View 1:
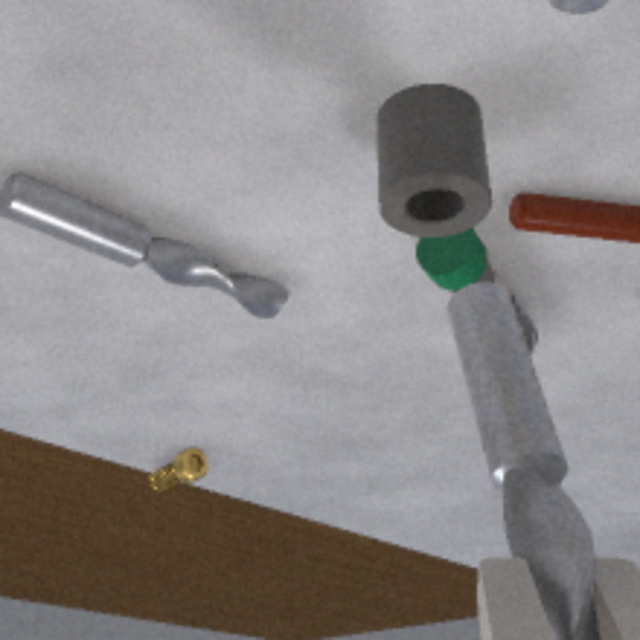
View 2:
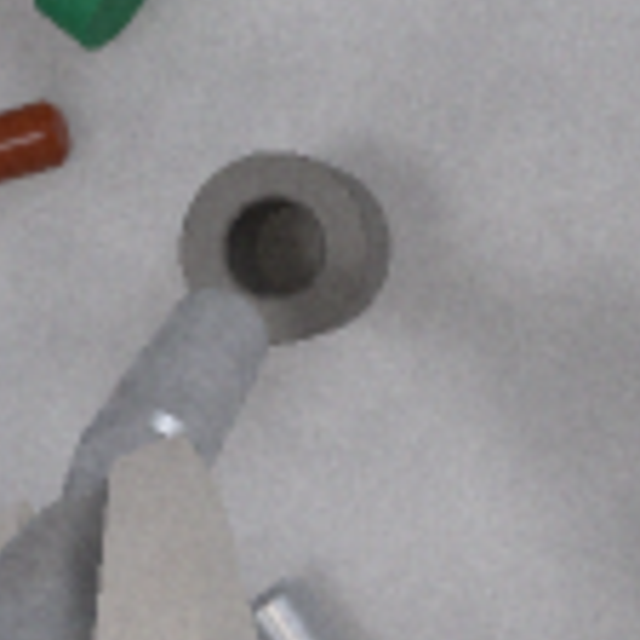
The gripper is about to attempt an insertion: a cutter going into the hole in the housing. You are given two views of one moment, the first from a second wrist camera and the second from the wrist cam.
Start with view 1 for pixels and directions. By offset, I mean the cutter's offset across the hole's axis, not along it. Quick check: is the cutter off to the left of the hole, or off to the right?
It's off to the right.
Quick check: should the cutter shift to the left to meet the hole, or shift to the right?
It should shift to the left.
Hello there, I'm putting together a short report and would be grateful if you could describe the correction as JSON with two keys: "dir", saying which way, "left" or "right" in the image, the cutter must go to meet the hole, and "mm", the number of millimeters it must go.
{"dir": "left", "mm": 7}
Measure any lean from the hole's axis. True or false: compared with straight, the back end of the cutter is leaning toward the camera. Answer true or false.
true
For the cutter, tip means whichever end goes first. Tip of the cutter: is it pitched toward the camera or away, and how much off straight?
Away, 13.6°
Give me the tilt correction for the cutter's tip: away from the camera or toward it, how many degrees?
Toward the camera, 13.6°
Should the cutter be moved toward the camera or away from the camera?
away from the camera
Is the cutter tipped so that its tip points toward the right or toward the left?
Its tip points toward the left.
